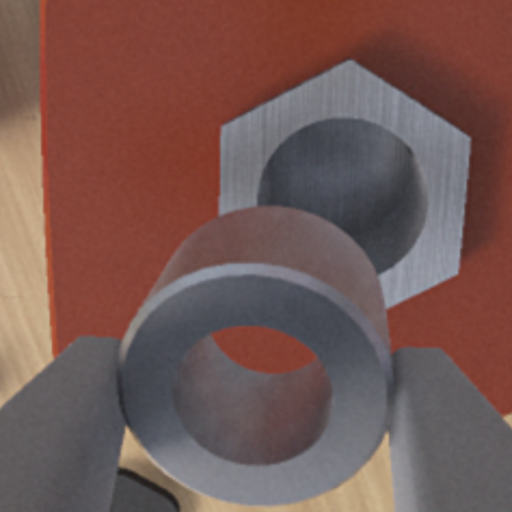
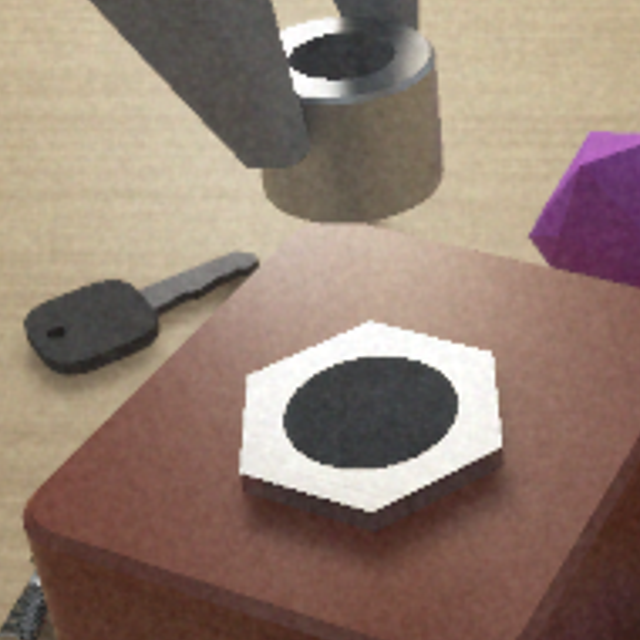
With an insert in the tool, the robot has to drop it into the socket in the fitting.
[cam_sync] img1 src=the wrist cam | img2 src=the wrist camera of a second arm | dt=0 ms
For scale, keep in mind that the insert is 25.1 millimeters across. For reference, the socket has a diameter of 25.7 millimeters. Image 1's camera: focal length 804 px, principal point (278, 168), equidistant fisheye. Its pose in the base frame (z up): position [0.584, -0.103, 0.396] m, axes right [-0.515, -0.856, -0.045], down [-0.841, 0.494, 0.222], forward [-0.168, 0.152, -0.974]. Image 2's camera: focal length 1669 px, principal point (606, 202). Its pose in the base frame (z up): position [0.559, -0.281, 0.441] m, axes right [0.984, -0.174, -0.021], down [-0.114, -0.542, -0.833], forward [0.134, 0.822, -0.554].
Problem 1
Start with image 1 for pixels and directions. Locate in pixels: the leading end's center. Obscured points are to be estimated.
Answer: (270, 315)
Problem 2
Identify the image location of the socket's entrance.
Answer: (343, 202)
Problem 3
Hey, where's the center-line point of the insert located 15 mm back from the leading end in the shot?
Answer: (256, 379)
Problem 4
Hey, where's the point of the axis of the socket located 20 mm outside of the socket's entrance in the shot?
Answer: (348, 244)
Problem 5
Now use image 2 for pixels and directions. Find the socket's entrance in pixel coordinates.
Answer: (371, 410)
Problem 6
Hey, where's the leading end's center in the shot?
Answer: (353, 175)
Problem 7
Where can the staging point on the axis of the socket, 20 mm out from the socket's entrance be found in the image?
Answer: (357, 300)
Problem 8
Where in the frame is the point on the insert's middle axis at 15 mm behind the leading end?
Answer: (344, 80)
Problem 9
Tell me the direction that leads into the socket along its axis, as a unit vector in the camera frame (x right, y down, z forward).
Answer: [0.02, 0.83, 0.55]
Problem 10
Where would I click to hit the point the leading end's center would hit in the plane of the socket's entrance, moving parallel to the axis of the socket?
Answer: (377, 368)
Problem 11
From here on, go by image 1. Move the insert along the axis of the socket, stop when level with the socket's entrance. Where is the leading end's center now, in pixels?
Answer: (283, 224)
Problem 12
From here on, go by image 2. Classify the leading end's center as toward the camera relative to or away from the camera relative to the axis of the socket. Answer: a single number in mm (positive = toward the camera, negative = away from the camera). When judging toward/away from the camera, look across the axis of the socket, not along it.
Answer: -9
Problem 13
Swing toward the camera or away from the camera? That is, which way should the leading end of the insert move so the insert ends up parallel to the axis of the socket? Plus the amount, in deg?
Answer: Away, 2°
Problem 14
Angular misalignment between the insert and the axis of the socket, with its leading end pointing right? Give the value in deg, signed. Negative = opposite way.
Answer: -1
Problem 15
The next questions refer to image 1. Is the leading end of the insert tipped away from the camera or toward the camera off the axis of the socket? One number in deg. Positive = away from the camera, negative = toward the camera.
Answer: 0
